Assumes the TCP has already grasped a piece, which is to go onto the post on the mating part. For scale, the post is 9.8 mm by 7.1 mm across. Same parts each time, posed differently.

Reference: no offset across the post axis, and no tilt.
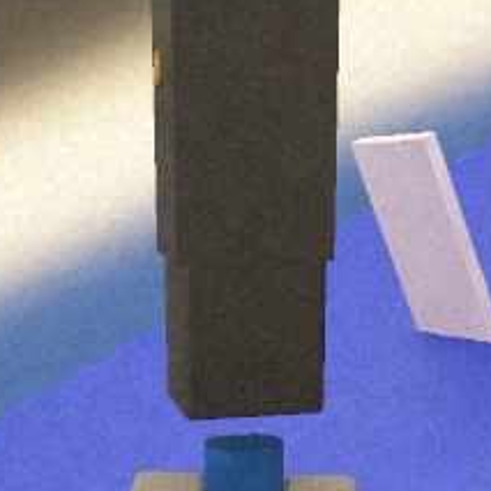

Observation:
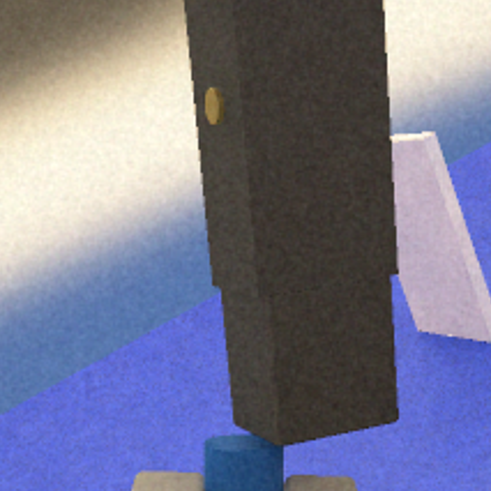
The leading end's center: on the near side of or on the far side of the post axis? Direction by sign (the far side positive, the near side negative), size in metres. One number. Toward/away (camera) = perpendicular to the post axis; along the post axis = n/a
0.0025
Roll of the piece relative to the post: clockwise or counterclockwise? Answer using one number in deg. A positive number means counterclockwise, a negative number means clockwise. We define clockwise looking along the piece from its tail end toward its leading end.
11.5
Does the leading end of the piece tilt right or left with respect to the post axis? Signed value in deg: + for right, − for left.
5.2

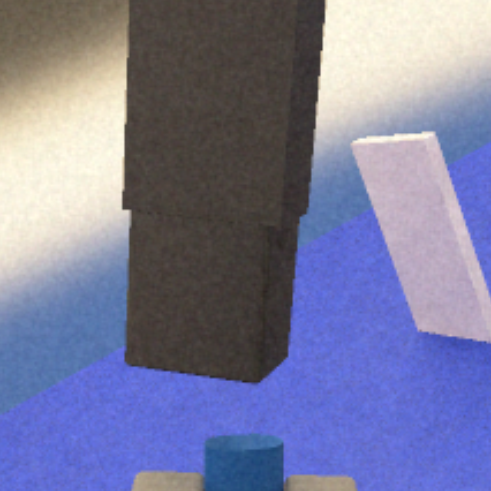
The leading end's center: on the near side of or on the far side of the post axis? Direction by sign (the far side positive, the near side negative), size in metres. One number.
-0.0006
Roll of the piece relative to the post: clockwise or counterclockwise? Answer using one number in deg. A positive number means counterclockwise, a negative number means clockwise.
-28.9
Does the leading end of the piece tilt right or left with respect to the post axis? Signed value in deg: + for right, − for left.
-4.1

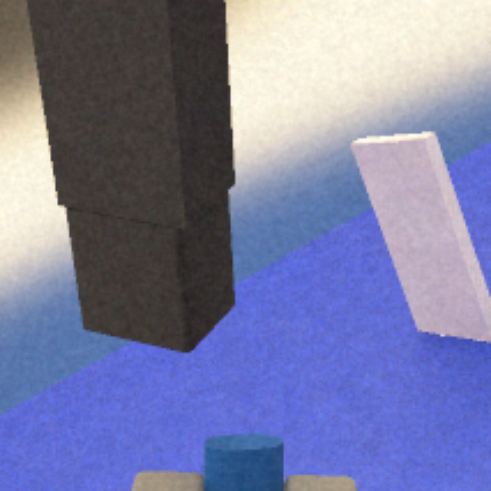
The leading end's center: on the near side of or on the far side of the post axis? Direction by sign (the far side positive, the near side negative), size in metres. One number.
0.0205
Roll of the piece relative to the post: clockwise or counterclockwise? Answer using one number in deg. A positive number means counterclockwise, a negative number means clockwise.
-39.8
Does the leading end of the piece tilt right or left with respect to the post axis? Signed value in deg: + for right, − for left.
3.4

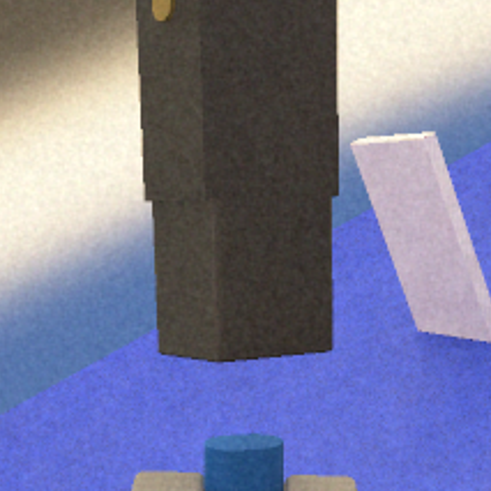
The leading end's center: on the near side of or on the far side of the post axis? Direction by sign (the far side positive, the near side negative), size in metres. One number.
-0.0014
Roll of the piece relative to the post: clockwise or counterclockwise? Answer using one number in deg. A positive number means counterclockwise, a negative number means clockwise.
21.0
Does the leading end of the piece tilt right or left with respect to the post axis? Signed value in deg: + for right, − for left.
1.4

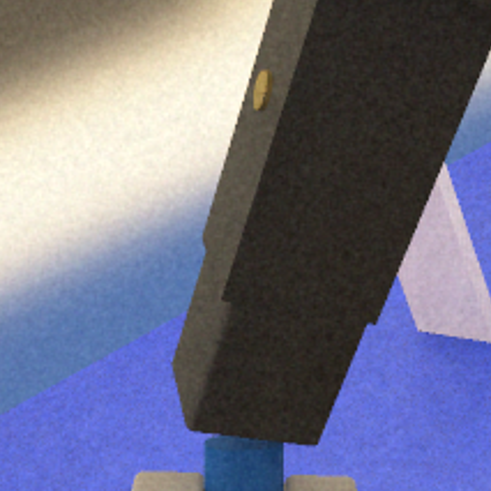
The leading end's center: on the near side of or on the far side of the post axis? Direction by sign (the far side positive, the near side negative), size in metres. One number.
0.0000
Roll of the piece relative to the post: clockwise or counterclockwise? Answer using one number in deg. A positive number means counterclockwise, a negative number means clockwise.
0.7
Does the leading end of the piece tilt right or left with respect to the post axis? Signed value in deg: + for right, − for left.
-16.5
